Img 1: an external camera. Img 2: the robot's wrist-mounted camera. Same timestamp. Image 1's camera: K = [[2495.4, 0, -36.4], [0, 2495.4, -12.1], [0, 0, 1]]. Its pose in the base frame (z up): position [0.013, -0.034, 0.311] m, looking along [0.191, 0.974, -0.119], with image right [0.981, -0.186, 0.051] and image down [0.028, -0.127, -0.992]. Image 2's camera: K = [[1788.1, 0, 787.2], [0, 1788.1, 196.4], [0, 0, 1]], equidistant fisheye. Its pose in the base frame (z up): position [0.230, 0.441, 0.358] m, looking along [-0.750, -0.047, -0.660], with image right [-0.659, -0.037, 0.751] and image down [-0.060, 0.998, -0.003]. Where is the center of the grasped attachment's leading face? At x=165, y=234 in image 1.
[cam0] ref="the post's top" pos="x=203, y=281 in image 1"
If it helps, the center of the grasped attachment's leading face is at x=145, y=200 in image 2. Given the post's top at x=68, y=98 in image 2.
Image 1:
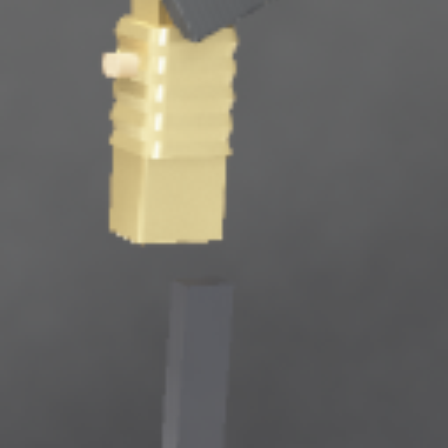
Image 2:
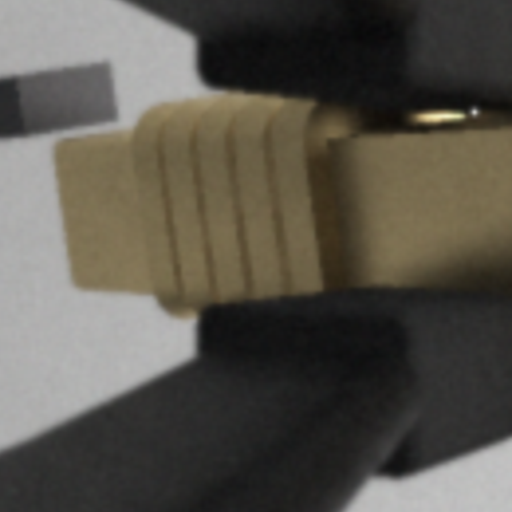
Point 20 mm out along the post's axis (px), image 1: x=209, y=181
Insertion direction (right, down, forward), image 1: [-0.05, 0.99, 0.12]
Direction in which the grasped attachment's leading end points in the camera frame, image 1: [-0.04, 0.99, 0.13]
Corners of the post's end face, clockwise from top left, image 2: x=16, y=75, x=110, y=60, x=119, y=120, x=25, y=137
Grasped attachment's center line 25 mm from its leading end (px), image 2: x=286, y=198
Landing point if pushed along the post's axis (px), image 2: x=112, y=200
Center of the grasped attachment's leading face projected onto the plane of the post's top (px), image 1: x=163, y=270
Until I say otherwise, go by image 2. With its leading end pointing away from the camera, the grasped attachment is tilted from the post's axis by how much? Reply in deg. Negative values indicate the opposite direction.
0
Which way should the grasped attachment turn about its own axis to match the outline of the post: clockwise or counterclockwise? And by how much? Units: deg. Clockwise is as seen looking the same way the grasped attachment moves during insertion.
Counterclockwise, 1°
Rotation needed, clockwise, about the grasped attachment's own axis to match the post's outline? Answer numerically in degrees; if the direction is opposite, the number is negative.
-1
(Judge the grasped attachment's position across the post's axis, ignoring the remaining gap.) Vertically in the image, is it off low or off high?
Low
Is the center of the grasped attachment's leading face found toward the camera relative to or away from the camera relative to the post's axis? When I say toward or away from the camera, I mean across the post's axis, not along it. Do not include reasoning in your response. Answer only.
Away
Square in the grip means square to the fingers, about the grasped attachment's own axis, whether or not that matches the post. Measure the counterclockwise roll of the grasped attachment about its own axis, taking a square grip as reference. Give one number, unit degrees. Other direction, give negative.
+9
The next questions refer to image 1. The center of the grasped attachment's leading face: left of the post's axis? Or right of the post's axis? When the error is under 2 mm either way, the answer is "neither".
Left
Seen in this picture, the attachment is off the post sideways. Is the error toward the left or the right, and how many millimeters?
Toward the left, 8 mm
